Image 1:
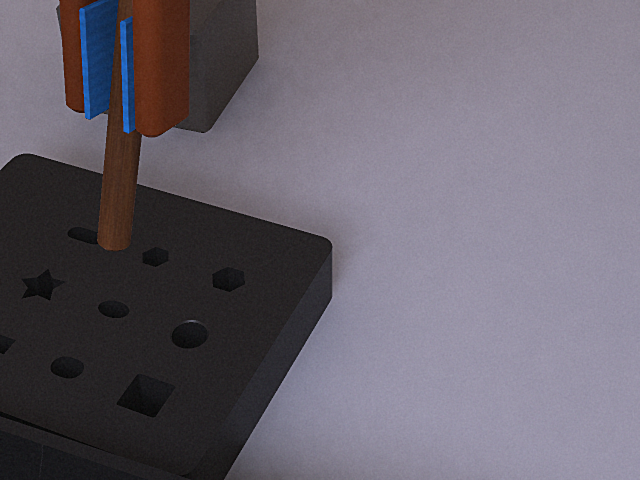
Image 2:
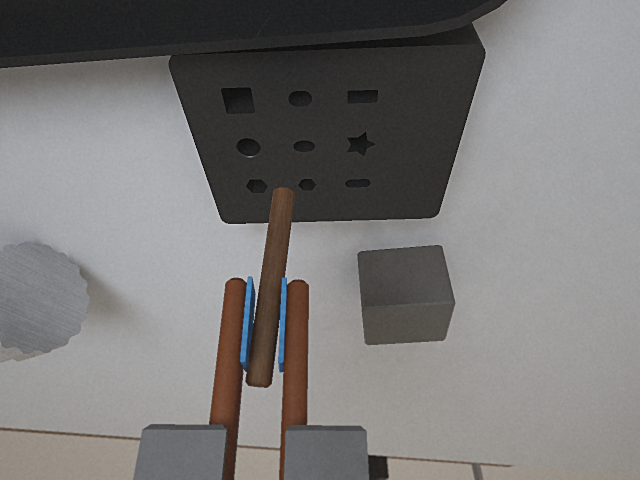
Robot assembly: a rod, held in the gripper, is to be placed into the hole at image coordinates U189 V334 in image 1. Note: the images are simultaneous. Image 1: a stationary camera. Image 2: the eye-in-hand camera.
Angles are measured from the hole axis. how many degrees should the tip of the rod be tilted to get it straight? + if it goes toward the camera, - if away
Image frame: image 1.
-8°
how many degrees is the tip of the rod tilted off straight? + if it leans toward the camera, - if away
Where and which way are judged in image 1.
+8°
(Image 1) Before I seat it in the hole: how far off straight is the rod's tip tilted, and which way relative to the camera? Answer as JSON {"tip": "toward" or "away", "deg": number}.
{"tip": "toward", "deg": 8}
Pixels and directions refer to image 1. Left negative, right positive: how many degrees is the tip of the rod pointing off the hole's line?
-13°
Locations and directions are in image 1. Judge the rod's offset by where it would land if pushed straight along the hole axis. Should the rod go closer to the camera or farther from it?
Closer
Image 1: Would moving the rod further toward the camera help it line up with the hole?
Yes
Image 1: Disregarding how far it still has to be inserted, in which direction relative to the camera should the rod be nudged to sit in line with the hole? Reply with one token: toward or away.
toward
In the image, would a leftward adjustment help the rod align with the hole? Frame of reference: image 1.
No
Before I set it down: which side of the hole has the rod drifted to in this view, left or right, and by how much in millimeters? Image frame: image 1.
Left, 11.2 millimeters
